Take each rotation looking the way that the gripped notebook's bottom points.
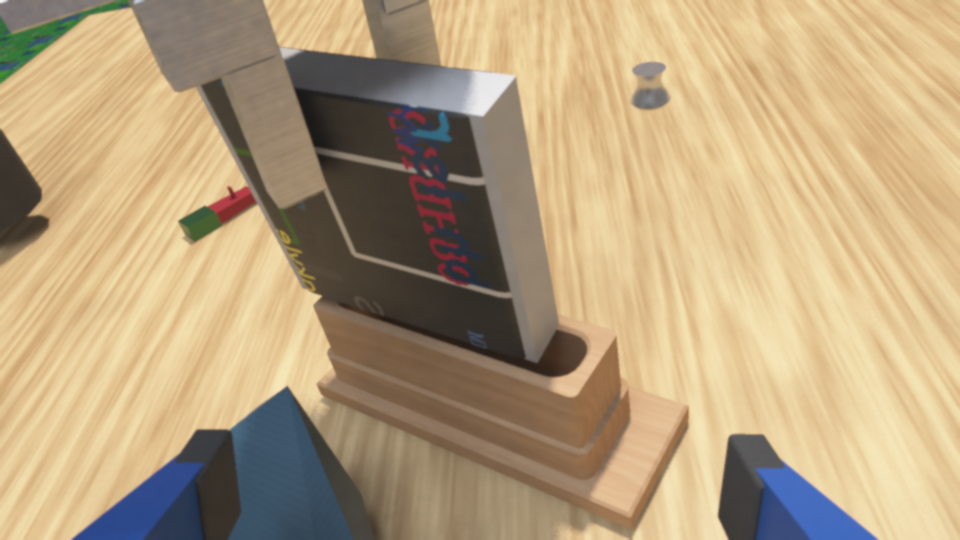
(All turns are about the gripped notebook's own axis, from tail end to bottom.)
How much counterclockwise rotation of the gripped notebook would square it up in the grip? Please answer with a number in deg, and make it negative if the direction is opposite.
-29
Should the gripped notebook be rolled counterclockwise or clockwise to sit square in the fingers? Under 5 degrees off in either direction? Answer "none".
Clockwise
